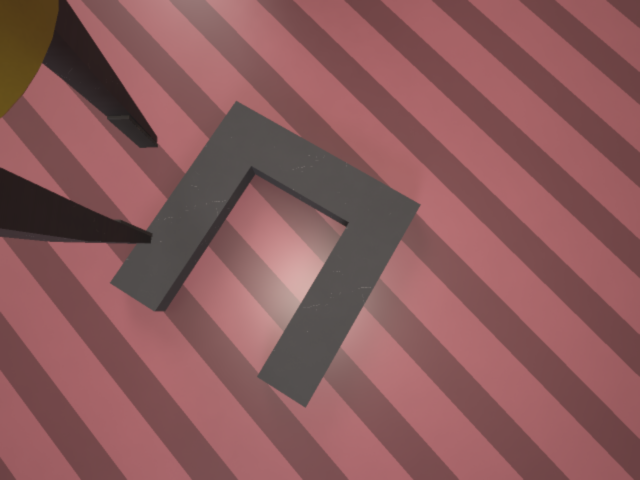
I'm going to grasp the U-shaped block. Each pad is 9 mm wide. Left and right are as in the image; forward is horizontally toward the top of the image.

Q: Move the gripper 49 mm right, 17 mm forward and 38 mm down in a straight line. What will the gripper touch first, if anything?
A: The U-shaped block
